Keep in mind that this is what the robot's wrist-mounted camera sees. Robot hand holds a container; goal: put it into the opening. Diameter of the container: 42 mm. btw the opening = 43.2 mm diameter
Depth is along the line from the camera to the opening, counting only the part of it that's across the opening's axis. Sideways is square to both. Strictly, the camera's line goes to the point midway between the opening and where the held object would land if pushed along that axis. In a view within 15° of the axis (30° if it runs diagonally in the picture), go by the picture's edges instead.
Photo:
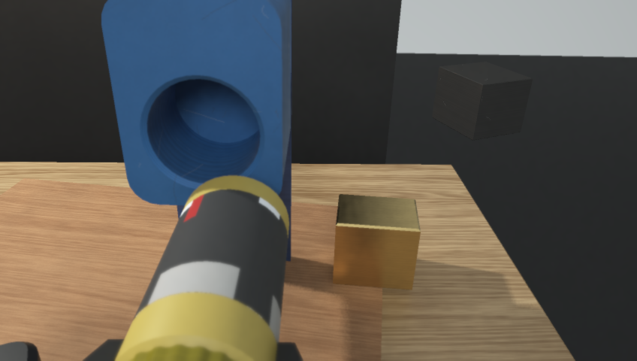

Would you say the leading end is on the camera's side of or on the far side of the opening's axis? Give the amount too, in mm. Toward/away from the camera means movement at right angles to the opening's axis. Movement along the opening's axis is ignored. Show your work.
Leading end at [237, 219], opening at [202, 136]
Gap along the axis ≈ 5.0 mm
Pushed straight in, it lands at [239, 213]
Its miss has a component of 59.5 px away from the camera
Scale that way ≈ 2.21 px/mm
Offset = 59.5 / 2.21 = 26.9 mm
So: 26.9 mm to the far side
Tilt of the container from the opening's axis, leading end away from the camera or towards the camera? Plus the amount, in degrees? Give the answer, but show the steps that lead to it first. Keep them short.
If it were straight, the container would be seen about 33° from end-on
It's seen about 33° from end-on
Its back end leans 33 - 33 = 0°
So: 0°
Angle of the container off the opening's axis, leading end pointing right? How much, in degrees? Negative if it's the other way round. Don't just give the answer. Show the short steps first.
Leading end at [237, 219]
50 mm back along its center line: [215, 304]
If it were straight, that would be at [213, 304]
The difference has a component of 1.2 px right
At about 3.19 px/mm, that's 1.2 / 3.19 = 0.4 mm
Its back end leans asin(0.4 / 50) = 0° that way
So: 0
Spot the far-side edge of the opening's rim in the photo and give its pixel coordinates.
[186, 182]
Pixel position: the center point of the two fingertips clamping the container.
[203, 344]
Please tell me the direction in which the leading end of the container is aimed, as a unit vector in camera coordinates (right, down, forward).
[0.00, -0.46, 0.89]
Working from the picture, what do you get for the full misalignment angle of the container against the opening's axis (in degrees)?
1
